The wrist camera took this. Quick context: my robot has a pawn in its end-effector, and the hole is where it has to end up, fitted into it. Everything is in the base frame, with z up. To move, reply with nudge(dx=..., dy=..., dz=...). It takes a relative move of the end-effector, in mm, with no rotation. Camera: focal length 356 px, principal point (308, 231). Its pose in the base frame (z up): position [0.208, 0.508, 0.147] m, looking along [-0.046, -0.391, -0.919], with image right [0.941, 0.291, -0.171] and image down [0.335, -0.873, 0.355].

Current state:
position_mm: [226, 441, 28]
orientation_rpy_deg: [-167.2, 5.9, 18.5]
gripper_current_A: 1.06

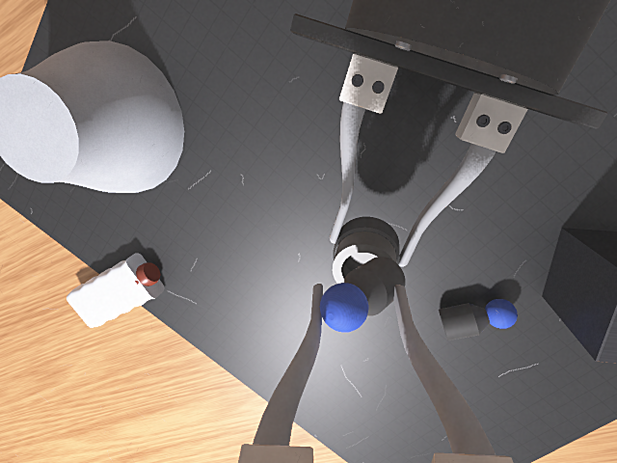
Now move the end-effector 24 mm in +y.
nudge(dx=0, dy=24, dz=0)

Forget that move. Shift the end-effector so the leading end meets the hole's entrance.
nudge(dx=-8, dy=-3, dz=-5)
